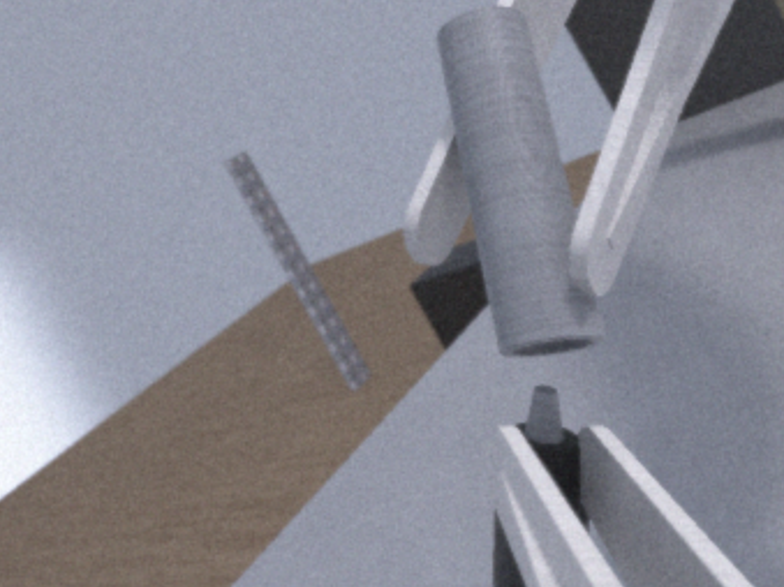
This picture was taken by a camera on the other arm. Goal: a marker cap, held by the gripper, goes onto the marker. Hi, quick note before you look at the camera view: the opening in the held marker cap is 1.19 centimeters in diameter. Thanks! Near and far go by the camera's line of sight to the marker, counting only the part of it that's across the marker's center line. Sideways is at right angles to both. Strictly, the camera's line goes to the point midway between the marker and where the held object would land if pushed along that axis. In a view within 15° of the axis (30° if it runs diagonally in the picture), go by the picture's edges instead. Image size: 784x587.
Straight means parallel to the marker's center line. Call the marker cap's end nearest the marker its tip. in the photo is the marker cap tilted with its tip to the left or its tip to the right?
right

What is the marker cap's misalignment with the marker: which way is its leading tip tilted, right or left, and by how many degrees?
Right, 14 degrees

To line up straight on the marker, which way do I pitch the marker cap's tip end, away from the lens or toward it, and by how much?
Away from the lens, 26°

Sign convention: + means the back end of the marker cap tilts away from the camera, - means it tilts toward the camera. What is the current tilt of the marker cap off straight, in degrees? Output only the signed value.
+26

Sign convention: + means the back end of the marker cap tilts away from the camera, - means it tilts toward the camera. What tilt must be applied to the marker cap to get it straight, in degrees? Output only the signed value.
-26

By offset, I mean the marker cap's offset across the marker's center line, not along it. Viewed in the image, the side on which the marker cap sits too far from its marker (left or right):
Right

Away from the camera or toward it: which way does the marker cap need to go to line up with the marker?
toward
